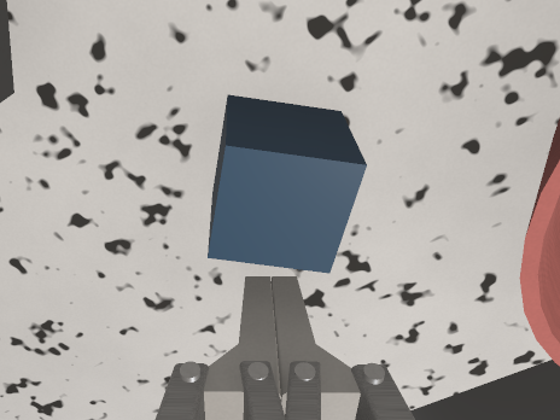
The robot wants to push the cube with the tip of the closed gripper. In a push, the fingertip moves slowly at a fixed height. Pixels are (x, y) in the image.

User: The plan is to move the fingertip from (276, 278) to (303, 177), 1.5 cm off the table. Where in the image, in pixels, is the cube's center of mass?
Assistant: (277, 181)

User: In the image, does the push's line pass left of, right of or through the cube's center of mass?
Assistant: Right of it

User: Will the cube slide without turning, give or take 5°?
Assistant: No
